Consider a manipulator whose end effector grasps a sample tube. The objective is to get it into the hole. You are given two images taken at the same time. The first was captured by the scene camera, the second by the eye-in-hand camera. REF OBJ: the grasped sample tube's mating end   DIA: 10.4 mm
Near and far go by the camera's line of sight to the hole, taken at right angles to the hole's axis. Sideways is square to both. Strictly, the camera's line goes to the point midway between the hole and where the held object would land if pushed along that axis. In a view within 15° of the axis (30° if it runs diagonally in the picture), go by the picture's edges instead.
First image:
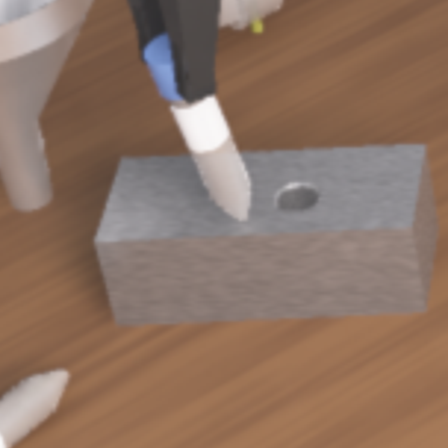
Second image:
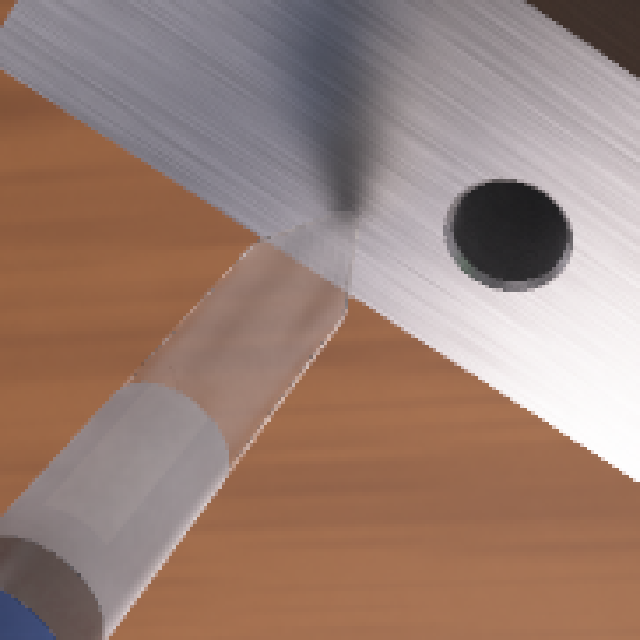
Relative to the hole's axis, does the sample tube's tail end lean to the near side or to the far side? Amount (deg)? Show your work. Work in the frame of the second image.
Tip at (347, 222)
30 mm back along its center line: (141, 471)
If it were straight, that would be at (205, 475)
The difference has a component of 26.7 px to the far side
At about 10.68 px/mm, that's 26.7 / 10.68 = 2.5 mm
Its tail end leans asin(2.5 / 30) = 5° that way, so its tip points to the near side
Answer: far side, 5°

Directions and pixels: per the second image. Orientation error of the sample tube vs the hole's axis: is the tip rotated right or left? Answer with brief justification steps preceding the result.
Tip at (347, 222)
30 mm back along its center line: (141, 471)
If it were straight, that would be at (205, 475)
The difference has a component of 61.3 px left
At about 14.04 px/mm, that's 61.3 / 14.04 = 4.4 mm
Its tail end leans asin(4.4 / 30) = 8° that way, so its tip points right
Answer: right

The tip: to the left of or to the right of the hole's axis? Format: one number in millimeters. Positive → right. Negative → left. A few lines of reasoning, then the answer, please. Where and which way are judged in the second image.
Tip at (347, 222), hole at (508, 236)
Gap along the axis ≈ 0.4 mm
Pushed straight in, it lands at (348, 220)
Its miss has a component of 152.0 px left
Scale that way ≈ 10.66 px/mm
Offset = 152.0 / 10.66 = 14.3 mm
Answer: -14.3
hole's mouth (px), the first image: (297, 196)
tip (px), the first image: (242, 217)
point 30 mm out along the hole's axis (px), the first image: (278, 98)
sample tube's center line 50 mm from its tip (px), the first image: (176, 65)
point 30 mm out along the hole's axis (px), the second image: (416, 494)
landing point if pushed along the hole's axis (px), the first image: (242, 218)

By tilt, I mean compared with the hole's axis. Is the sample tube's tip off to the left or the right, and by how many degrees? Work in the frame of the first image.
The right, 9°

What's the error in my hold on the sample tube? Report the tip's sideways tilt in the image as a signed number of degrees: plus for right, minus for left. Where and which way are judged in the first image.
9°
